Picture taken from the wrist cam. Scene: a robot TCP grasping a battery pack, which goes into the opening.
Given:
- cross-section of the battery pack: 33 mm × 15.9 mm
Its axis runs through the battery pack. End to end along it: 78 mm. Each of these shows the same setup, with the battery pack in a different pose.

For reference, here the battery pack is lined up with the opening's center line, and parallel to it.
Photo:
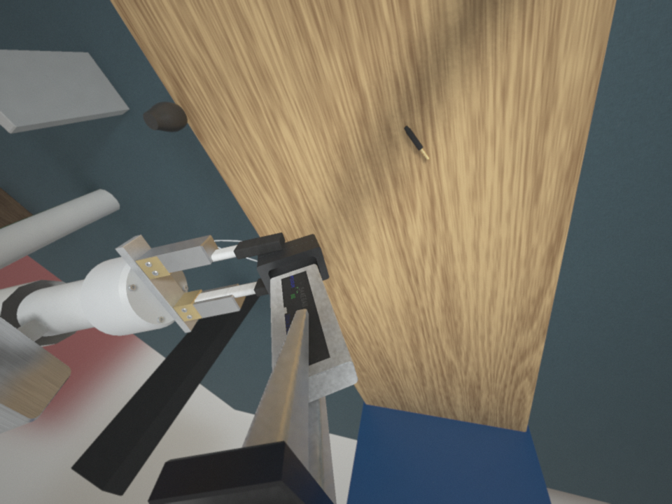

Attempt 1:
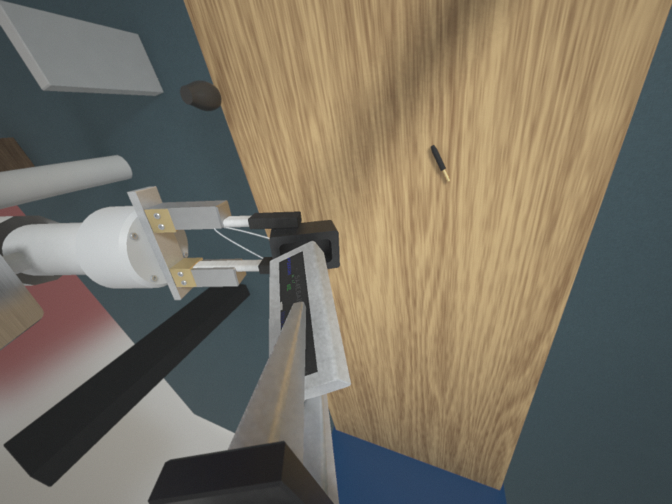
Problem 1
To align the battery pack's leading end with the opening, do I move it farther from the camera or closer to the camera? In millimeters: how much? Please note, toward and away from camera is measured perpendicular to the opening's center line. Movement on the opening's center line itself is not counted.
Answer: 2 mm farther
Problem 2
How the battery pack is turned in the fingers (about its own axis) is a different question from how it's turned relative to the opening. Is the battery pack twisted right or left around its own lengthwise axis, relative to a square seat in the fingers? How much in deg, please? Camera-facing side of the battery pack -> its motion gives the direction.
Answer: 15 deg left
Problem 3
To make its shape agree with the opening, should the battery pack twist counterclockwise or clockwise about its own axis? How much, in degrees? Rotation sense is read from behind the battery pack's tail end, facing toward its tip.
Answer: 27 deg clockwise
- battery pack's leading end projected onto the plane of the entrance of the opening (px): x=296, y=251

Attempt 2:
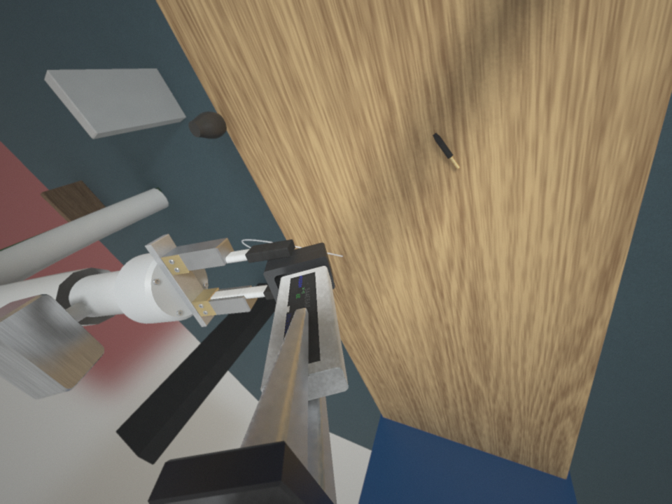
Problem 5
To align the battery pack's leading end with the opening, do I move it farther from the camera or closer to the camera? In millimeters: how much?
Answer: 5 mm farther
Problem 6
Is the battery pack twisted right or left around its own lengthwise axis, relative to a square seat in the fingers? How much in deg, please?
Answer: 1 deg left
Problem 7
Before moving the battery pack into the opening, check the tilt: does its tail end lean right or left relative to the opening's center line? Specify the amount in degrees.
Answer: 0 deg
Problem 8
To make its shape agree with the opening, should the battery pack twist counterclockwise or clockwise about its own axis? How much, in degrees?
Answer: 0 deg
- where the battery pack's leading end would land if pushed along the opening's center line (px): x=306, y=275

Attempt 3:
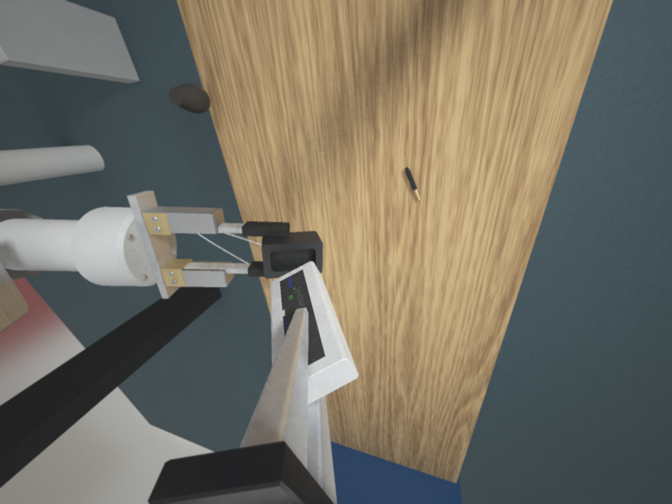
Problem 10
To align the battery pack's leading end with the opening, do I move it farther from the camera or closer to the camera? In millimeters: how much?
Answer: 2 mm closer
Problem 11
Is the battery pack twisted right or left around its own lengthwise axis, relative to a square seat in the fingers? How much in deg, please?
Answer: 11 deg left
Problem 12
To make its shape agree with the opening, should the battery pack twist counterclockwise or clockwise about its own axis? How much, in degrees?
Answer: 27 deg clockwise
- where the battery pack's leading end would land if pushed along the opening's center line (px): x=292, y=262

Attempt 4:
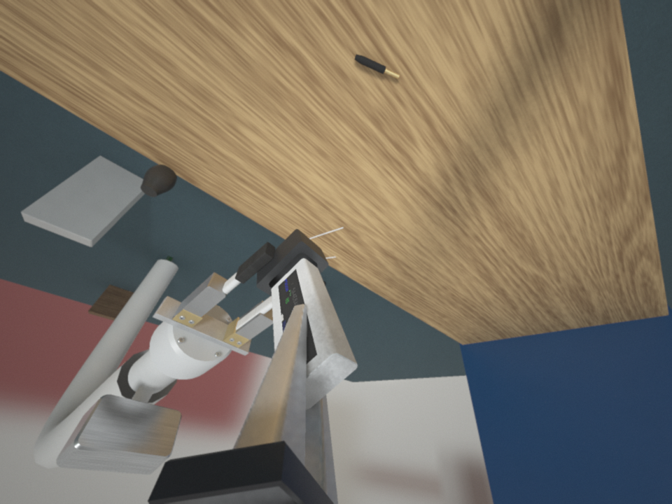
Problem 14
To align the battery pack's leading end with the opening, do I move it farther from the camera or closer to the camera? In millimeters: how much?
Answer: 0 mm
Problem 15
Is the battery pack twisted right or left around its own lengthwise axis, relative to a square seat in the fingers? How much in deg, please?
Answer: 29 deg left
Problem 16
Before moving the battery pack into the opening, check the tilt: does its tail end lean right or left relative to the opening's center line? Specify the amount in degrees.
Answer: 0 deg
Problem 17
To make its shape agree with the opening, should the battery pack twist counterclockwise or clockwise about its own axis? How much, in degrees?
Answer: 0 deg
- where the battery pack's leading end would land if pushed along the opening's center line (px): x=293, y=274

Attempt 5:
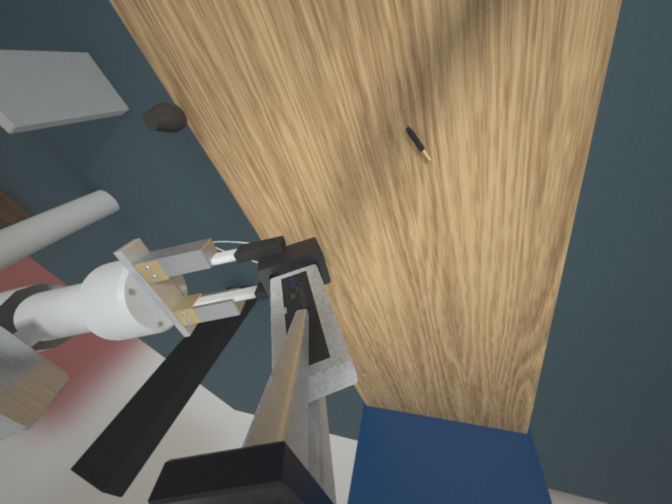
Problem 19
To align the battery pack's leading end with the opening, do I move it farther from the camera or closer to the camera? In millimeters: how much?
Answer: 1 mm farther
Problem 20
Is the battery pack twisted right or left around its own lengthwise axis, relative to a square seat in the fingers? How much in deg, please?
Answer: 0 deg
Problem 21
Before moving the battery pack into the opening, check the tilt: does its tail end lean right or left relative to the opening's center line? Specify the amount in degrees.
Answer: 0 deg
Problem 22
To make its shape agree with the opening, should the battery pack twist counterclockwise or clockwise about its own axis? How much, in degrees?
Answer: 0 deg
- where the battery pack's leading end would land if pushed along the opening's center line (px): x=295, y=276

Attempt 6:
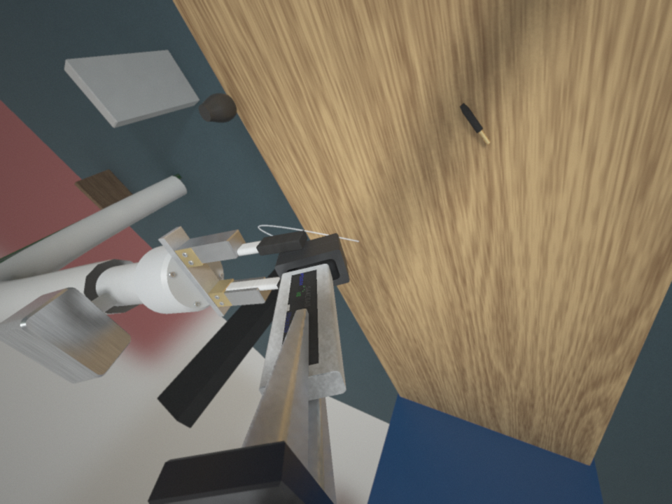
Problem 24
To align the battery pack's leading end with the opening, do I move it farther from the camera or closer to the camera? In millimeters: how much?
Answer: 2 mm closer
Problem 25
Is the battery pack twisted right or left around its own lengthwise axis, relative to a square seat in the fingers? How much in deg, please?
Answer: 0 deg
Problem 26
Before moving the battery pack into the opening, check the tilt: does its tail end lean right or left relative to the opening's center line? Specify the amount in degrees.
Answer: 2 deg right
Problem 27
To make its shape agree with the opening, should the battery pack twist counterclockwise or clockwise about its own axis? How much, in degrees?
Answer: 3 deg counterclockwise
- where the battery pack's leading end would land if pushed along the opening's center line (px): x=307, y=276

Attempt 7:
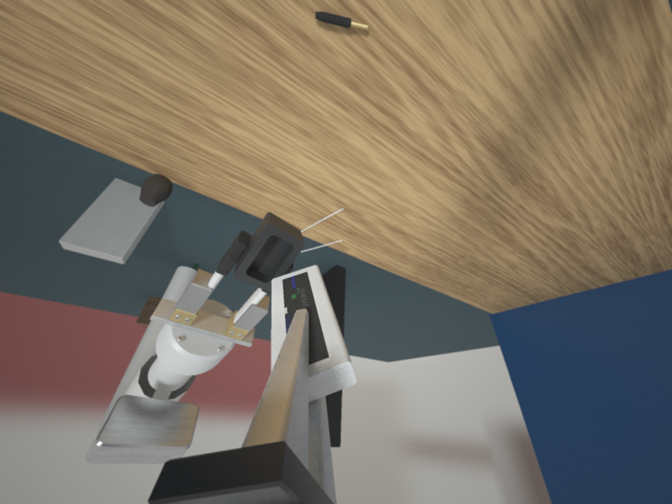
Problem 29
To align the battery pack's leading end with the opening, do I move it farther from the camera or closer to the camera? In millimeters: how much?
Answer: 14 mm closer
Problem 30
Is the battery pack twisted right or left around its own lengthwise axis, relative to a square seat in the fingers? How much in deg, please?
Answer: 0 deg
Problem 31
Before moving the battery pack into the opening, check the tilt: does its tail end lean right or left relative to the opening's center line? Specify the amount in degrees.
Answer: 1 deg left
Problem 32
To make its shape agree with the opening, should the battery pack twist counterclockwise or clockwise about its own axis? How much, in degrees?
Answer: 39 deg counterclockwise
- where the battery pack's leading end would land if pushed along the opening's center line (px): x=296, y=273
